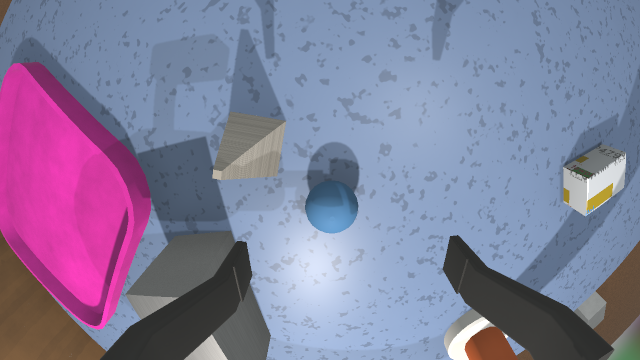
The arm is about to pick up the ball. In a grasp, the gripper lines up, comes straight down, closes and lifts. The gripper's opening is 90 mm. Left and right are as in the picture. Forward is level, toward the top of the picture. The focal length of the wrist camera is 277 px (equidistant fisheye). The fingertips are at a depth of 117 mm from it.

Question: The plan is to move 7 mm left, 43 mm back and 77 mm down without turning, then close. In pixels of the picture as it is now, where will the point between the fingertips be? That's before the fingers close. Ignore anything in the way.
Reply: [330, 247]

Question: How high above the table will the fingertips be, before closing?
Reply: 21 mm

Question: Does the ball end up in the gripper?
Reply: No
